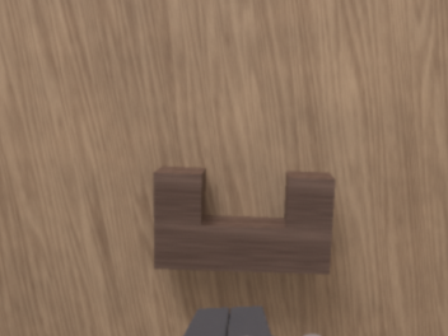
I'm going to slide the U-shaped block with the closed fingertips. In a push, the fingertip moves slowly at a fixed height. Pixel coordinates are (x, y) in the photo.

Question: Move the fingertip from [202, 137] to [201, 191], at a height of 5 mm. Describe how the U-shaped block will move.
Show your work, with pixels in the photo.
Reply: In the photo, it goes mostly down.
The center of mass is at [244, 226].
The push's line passes left of the center of mass.
Pushing down, left of the center of mass, turns it counterclockwise.
Answer: It slides, and turns counterclockwise by about 20° (seen from above).
